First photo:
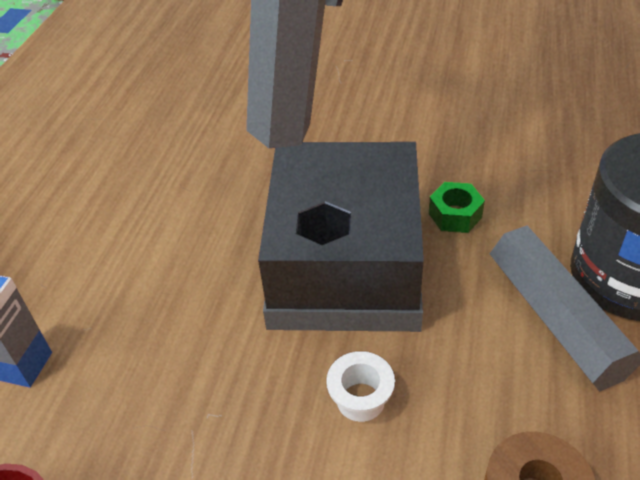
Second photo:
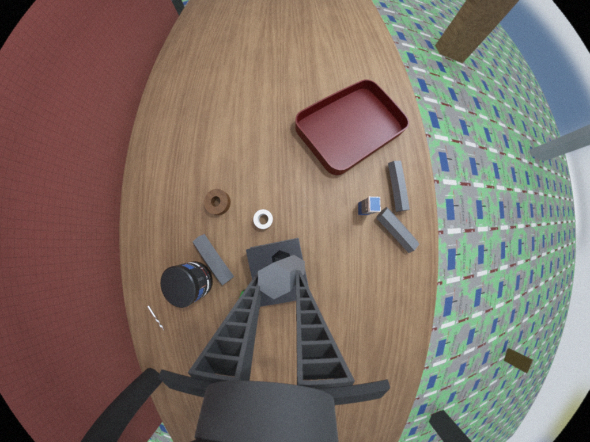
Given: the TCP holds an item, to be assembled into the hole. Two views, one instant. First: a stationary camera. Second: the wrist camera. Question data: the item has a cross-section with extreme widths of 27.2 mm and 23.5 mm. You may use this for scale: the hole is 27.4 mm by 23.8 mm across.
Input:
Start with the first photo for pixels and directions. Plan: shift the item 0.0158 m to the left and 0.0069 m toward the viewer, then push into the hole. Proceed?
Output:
No. That move goes the wrong way. Swing the item's tail end 8.6° to the left and 4.4° away from the viewer, pivoting on its tip. Roll it 11.7° anticlockwise, as seen from its tail end. Shift the item 0.0158 m to the right and 0.0069 m toward the viewer. Then slide it straight in.
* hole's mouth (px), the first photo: [323, 222]
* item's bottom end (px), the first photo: [278, 127]
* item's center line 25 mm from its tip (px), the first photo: [282, 78]
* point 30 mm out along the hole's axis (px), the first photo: [320, 173]
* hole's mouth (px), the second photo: [281, 260]
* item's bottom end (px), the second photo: [293, 267]
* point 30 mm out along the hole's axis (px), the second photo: [279, 263]
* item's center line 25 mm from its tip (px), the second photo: [289, 270]
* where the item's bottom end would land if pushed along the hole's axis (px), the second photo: [294, 261]
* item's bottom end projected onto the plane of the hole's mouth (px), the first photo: [288, 215]
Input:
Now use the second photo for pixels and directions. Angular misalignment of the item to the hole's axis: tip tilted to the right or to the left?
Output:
right
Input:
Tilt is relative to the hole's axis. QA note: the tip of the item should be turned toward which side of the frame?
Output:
Left
